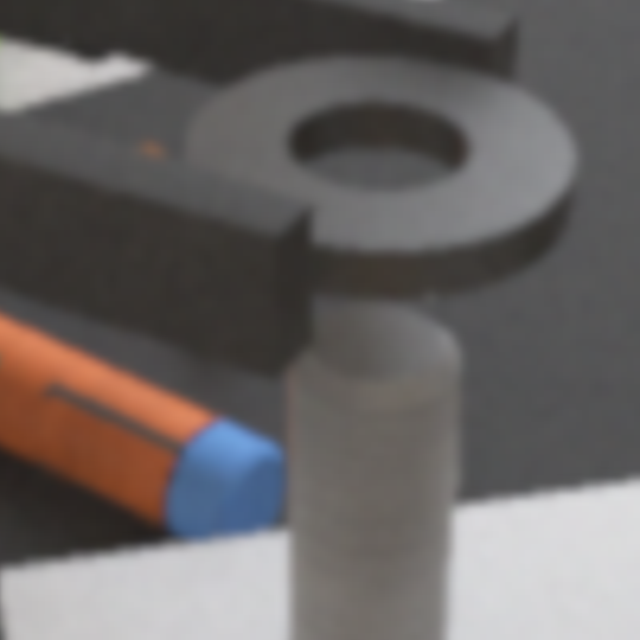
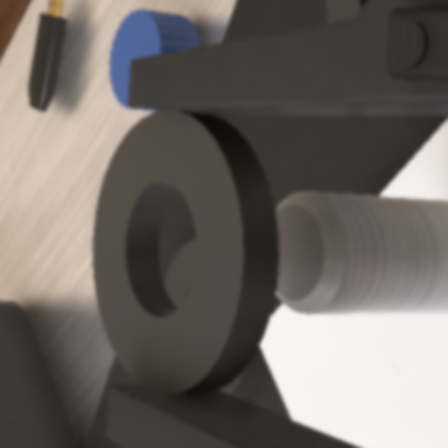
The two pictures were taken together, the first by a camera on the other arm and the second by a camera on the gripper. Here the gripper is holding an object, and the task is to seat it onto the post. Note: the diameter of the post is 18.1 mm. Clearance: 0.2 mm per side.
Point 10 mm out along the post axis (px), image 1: [377, 259]
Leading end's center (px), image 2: [193, 249]
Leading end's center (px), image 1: [377, 194]
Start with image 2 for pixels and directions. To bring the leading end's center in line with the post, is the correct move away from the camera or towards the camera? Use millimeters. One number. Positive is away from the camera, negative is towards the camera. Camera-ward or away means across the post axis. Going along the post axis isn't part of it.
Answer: 0.2
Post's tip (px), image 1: [374, 341]
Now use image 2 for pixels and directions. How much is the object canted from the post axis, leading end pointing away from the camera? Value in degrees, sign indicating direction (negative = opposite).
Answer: 0
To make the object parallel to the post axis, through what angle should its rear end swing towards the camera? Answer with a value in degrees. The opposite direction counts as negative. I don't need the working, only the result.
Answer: 0
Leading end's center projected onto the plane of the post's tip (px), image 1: [373, 341]
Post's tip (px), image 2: [292, 252]
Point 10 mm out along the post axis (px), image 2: [236, 250]
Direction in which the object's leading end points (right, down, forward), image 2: [0.90, 0.10, 0.43]
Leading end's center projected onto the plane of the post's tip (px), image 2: [293, 252]
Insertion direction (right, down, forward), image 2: [0.90, 0.10, 0.43]
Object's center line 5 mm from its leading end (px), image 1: [378, 150]
